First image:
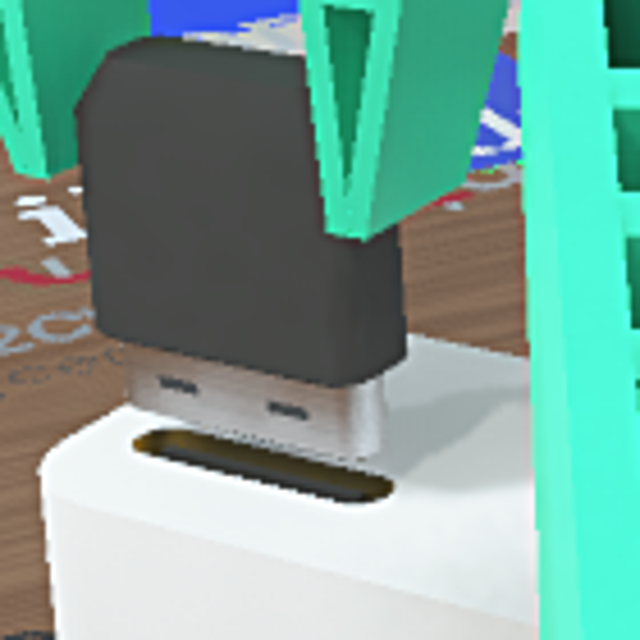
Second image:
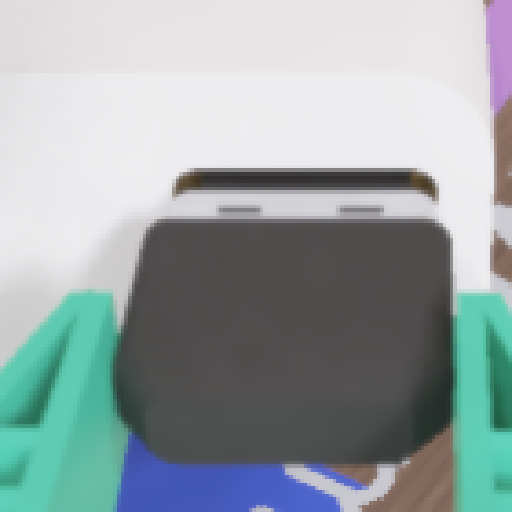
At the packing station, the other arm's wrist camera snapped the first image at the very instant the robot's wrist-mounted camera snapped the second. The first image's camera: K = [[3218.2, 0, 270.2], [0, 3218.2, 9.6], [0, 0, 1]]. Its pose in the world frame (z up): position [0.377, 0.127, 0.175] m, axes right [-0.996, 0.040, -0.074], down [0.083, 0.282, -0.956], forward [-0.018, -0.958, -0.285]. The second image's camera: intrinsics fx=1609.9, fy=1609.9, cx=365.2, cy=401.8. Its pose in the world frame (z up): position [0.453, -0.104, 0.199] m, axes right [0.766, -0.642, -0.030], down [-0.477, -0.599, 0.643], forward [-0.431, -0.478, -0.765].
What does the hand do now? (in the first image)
It's lined up and straight, so slide it straight in.

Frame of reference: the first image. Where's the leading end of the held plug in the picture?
(254, 422)

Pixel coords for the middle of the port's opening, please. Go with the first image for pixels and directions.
(260, 464)

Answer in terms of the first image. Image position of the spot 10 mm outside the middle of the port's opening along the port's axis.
(253, 374)

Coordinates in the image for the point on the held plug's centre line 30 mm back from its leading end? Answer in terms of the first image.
(232, 145)

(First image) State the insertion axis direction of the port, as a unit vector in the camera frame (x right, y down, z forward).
[0.07, 0.96, 0.28]

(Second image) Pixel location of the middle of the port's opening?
(305, 194)

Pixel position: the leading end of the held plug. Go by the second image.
(303, 214)

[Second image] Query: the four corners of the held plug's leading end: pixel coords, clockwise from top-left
(168, 190), (436, 190), (436, 238), (174, 238)

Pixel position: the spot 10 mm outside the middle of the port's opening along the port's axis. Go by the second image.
(300, 241)

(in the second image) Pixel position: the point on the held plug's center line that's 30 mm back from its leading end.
(285, 376)

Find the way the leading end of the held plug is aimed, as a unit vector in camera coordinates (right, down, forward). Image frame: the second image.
[0.03, -0.64, 0.77]

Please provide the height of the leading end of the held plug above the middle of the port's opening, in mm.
4.8 mm

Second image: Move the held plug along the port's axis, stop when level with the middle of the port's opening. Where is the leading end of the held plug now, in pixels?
(305, 192)

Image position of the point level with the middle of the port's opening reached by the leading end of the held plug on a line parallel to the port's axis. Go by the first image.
(258, 465)
